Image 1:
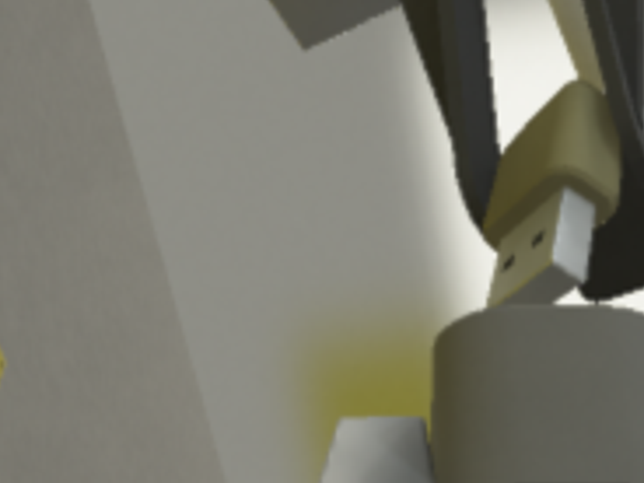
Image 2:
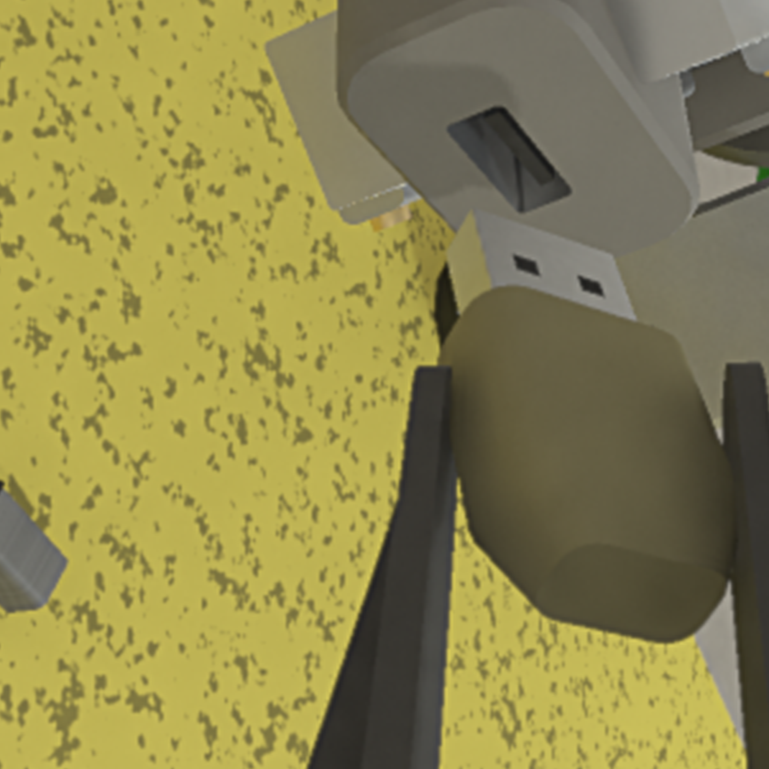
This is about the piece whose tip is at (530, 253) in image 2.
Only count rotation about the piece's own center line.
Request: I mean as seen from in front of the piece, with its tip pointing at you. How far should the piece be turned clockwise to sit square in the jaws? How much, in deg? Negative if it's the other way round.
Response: 30
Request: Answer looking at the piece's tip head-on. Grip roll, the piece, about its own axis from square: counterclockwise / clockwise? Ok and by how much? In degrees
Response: counterclockwise, 30 degrees
